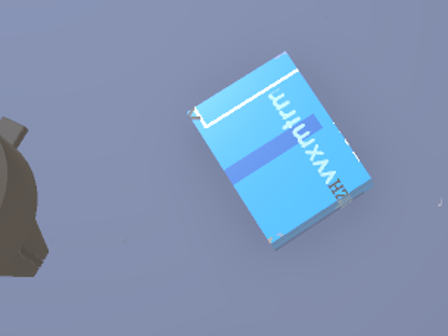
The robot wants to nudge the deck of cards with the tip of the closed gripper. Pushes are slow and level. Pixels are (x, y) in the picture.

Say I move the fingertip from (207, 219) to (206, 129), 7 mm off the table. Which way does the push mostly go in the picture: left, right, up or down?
up

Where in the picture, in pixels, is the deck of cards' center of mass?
(280, 149)

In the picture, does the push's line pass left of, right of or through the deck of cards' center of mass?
Left of it

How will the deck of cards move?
It slides, and turns clockwise by about 15° (seen from above).
